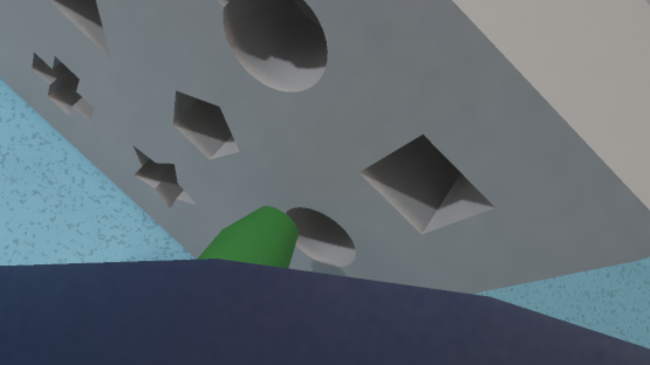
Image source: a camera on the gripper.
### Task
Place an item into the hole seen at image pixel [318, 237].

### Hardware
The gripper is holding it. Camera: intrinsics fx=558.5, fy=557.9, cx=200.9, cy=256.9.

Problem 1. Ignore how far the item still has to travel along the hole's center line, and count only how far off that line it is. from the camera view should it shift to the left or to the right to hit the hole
to the right

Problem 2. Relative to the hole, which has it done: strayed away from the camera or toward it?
toward

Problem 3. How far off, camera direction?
10.9 mm too close to the camera.
